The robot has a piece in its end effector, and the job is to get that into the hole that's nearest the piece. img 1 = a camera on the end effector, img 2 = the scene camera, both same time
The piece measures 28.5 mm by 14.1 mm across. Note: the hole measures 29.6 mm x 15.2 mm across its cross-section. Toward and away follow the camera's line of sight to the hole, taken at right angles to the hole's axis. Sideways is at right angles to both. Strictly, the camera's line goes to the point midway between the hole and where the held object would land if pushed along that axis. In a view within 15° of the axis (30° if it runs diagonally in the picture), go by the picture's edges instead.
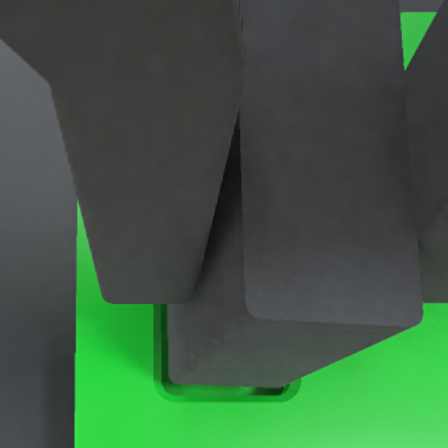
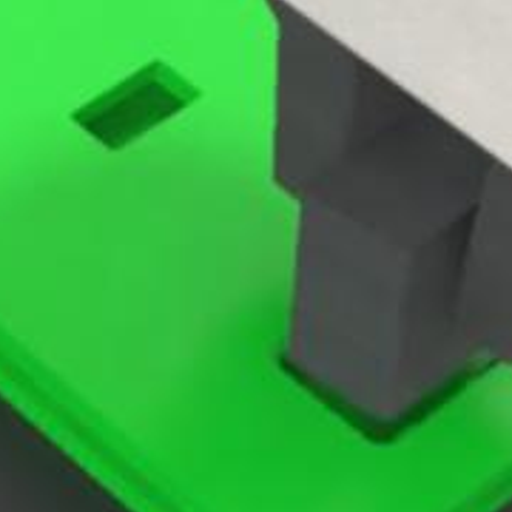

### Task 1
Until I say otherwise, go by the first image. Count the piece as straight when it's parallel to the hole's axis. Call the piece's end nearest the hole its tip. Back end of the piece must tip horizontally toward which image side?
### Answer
Left

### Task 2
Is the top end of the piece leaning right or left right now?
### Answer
Right

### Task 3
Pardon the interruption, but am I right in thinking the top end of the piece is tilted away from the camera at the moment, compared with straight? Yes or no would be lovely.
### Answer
Yes

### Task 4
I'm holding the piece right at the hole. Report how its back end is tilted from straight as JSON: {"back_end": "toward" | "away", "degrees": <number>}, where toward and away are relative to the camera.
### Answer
{"back_end": "away", "degrees": 4}

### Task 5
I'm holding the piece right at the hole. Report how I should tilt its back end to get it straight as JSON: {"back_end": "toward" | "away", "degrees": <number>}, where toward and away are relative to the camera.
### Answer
{"back_end": "toward", "degrees": 4}
